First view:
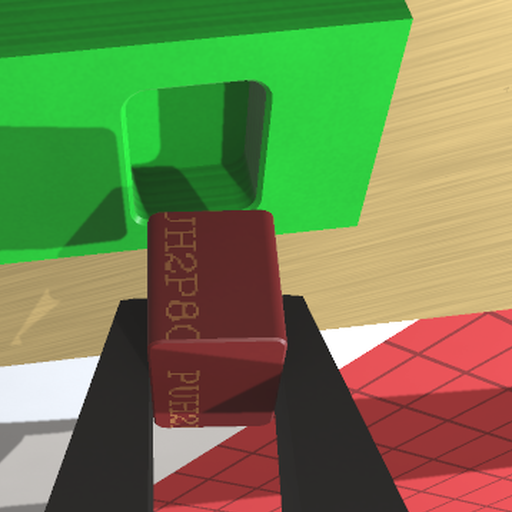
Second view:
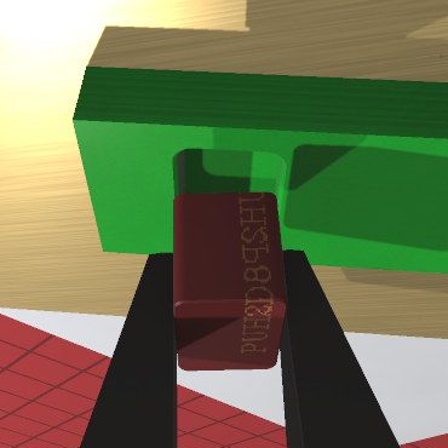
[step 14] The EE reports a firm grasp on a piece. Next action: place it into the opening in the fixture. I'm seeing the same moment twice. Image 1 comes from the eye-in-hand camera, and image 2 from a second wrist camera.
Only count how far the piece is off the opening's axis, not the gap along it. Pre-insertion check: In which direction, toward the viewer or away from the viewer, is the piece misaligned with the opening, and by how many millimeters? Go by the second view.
Toward the viewer, 8 mm
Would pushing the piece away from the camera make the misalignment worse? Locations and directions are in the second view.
No
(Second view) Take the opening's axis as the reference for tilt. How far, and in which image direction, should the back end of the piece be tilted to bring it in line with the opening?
6° to the left
